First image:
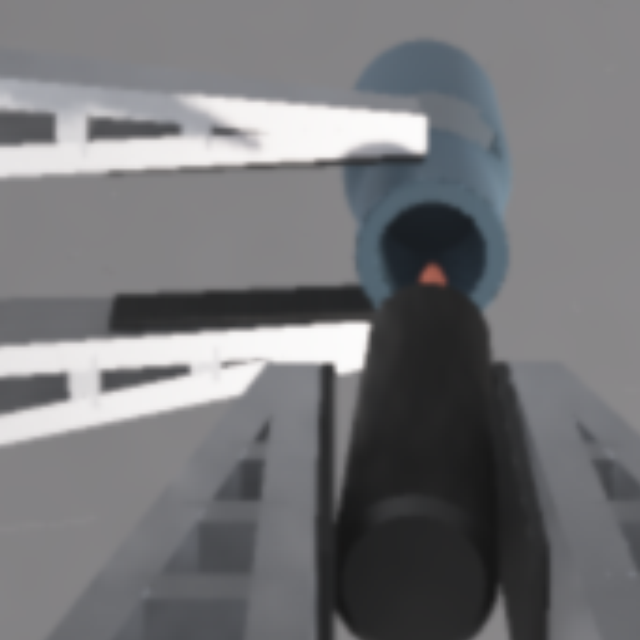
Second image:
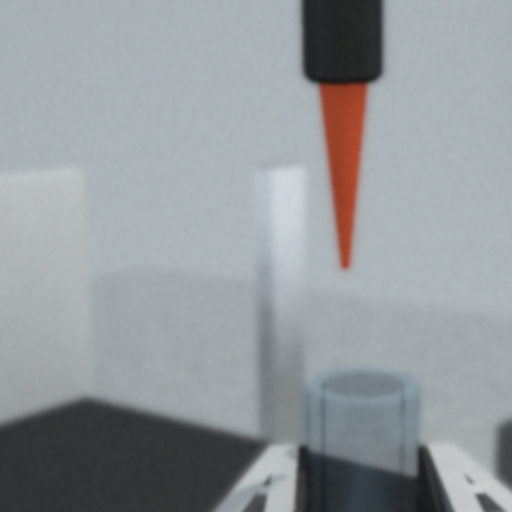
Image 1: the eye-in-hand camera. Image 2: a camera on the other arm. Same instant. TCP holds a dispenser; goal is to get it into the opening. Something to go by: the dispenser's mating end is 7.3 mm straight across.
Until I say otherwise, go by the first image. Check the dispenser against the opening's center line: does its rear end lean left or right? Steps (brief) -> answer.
Tip at (432, 271)
50 mm back along its center line: (424, 411)
If it were straight, that would be at (441, 417)
The difference has a component of 16.8 px left
At about 11.85 px/mm, that's 16.8 / 11.85 = 1.4 mm
Its rear end leans asin(1.4 / 50) = 2° that way, so its tip points right
Final answer: Left

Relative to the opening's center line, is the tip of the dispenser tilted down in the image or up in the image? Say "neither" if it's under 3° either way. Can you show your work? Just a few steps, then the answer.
Tip at (432, 271)
50 mm back along its center line: (424, 411)
If it were straight, that would be at (441, 417)
The difference has a component of 6.4 px up in the image
At about 11.46 px/mm, that's 6.4 / 11.46 = 0.6 mm
Its rear end leans asin(0.6 / 50) = 1° that way, so its tip points down in the image
Final answer: neither

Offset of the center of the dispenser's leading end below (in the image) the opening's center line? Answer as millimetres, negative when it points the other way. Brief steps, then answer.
Tip at (432, 271), opening at (431, 255)
Gap along the axis ≈ 18.3 mm
Pushed straight in, it lands at (430, 232)
Its miss has a component of 23.3 px up in the image
Scale that way ≈ 8.6 px/mm
Offset = 23.3 / 8.6 = 2.7 mm
Final answer: -2.7
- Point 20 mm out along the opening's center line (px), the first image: (434, 301)
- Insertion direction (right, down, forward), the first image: [0.00, -0.17, 0.99]
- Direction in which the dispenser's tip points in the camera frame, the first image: [0.02, -0.16, 0.99]
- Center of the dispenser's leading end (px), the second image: (345, 268)
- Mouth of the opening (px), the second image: (362, 384)
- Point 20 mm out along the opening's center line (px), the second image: (363, 257)
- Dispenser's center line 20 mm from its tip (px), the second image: (343, 134)
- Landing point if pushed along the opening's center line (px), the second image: (345, 384)
